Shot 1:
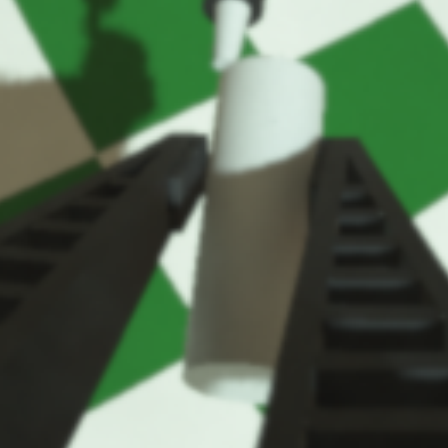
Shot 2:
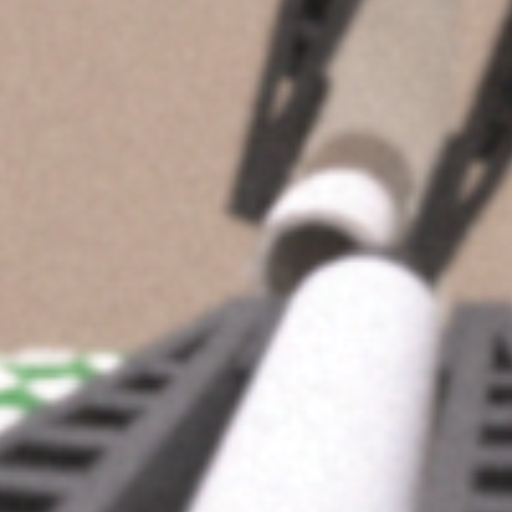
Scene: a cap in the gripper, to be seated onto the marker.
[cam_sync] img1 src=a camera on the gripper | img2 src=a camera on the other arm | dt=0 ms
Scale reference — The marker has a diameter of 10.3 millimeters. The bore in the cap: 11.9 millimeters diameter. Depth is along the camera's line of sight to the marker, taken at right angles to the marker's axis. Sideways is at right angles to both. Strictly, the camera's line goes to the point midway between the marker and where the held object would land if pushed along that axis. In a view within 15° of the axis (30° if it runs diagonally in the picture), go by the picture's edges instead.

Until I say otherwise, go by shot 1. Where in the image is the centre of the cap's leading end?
(271, 85)
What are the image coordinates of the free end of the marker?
(224, 65)
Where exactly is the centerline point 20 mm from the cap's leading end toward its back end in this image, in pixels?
(259, 205)
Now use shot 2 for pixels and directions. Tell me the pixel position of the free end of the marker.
(388, 260)
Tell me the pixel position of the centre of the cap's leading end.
(317, 274)
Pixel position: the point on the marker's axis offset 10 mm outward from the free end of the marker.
(395, 237)
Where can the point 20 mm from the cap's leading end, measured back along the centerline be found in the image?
(338, 229)
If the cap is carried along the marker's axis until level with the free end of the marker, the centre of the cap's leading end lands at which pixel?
(317, 274)
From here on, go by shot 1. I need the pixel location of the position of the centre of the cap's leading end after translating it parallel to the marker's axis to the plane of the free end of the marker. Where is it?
(271, 85)
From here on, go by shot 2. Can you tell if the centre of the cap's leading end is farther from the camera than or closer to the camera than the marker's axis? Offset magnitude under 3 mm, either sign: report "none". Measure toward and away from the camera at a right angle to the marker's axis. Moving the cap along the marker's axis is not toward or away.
Farther
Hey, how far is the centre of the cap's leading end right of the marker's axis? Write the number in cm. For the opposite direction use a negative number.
-0.6
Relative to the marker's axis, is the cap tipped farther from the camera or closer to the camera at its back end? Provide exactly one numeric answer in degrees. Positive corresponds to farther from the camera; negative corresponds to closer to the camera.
0
